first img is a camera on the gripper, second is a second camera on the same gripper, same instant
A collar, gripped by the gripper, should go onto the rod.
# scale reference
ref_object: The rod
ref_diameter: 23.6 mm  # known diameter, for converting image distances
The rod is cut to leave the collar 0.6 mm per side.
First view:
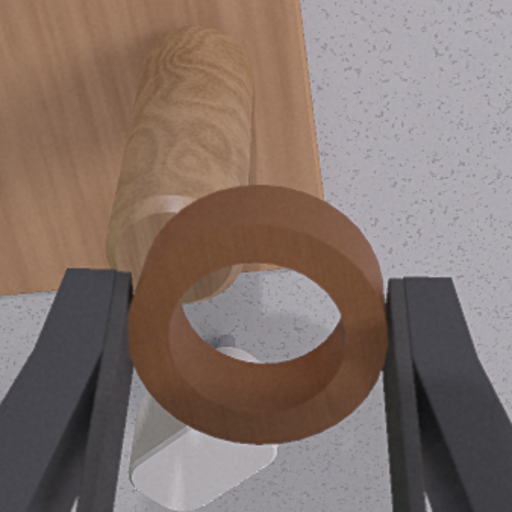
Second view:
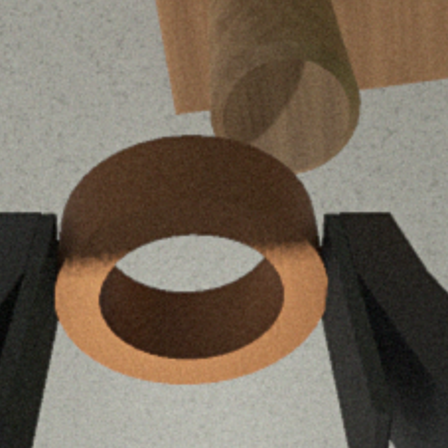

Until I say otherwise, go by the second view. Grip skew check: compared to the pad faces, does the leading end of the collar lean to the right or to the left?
Left
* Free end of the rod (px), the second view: (286, 117)
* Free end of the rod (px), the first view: (174, 259)
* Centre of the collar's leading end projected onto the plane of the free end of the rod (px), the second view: (188, 165)
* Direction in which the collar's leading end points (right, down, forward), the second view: [-0.04, -0.68, 0.73]
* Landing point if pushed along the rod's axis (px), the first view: (264, 219)
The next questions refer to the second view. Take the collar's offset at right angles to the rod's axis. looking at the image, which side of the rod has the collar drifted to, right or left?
left
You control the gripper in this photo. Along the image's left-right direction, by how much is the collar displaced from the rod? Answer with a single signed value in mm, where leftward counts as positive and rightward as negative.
+16 mm
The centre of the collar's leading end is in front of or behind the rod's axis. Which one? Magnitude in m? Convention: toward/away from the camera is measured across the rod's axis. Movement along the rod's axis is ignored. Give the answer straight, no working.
0.007 m behind
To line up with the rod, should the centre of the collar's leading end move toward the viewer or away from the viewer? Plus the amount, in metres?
0.007 m toward
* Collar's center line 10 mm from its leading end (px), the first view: (258, 329)
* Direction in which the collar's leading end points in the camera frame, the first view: [0.01, -0.47, 0.88]
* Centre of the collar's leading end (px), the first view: (262, 294)
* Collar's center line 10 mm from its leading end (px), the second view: (191, 284)
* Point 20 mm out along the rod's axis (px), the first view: (163, 339)
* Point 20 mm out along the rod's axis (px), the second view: (297, 185)
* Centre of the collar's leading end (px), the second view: (188, 233)
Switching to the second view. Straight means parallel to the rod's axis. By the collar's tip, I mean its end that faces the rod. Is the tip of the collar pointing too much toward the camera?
Yes
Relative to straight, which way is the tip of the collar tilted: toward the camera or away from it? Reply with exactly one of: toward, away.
toward
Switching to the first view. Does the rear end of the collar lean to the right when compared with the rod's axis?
No
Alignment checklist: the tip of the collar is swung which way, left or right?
right
